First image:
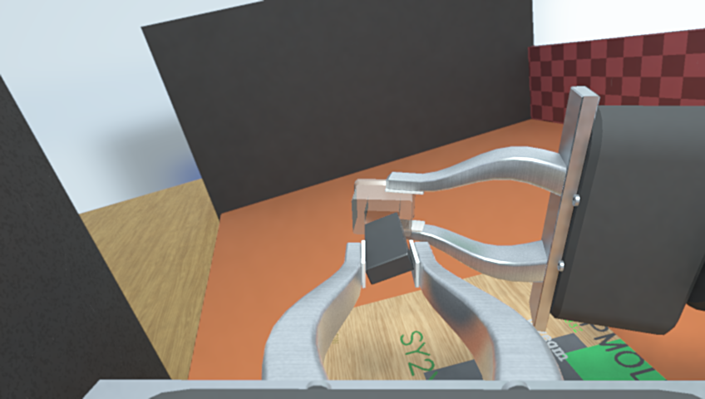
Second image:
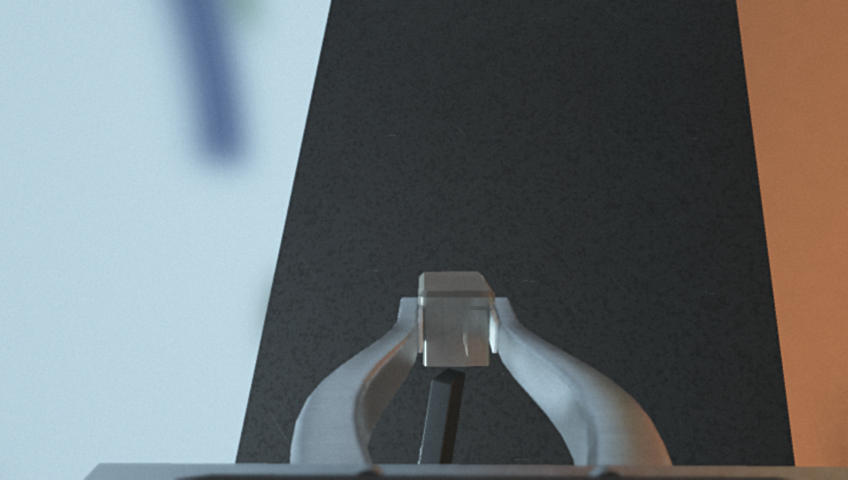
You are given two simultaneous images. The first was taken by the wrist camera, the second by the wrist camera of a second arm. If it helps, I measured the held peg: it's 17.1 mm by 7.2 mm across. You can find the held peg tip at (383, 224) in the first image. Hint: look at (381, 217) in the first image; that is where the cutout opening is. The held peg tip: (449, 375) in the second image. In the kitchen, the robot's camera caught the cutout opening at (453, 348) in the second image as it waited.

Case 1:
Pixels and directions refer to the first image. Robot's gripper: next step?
Swing the held peg's rear end 6° left and 10° farther from the camera, pivoting on its tip. Roll it 22° clockwise, as seen from its rear end. Shift the held peg 1.2 mm left and 1.6 mm farther from the camera. Then push it straight in.

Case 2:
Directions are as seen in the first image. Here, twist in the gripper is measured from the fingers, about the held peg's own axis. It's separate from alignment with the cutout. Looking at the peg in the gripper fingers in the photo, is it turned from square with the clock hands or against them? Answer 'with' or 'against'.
against
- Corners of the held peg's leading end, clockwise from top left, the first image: (365, 224), (396, 212), (400, 224), (370, 235)
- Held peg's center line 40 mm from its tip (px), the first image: (388, 261)
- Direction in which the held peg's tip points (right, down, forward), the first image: [0.03, -0.29, 0.96]
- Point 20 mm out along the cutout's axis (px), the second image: (453, 403)
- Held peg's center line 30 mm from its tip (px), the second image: (436, 461)
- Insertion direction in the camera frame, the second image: [-0.01, -0.99, -0.12]
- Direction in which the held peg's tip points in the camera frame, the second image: [0.15, -0.99, 0.00]
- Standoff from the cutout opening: 9.1 mm
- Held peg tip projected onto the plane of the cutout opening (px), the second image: (449, 349)
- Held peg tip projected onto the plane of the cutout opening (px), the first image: (384, 215)

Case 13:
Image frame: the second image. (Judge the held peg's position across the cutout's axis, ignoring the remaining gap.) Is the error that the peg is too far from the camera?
No

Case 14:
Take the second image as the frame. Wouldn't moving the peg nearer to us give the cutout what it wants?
No
